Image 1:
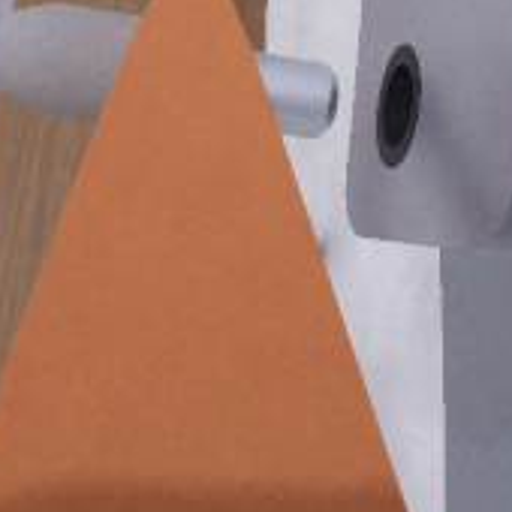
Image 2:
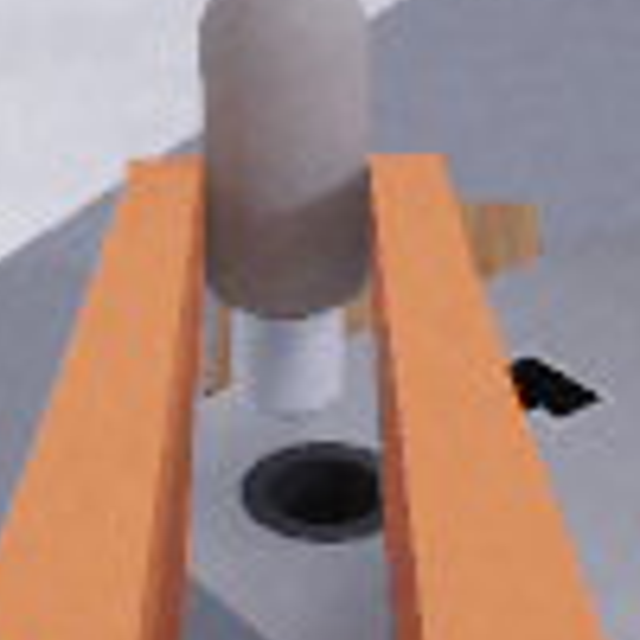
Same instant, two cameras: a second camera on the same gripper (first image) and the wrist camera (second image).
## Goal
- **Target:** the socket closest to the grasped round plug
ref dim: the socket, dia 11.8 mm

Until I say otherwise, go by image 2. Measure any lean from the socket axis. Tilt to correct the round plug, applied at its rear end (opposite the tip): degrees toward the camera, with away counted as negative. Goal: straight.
2°

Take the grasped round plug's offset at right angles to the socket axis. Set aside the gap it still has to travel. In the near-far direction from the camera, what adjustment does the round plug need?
Move it nearer the camera.

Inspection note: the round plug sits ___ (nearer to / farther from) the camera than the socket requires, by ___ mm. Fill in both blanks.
Farther from, 5.4 mm

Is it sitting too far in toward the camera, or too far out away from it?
Too far out away from it

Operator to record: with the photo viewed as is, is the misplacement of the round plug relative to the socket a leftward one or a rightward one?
Leftward

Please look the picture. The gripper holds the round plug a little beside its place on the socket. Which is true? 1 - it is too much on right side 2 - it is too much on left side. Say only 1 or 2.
2

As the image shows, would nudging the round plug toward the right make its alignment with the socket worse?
No
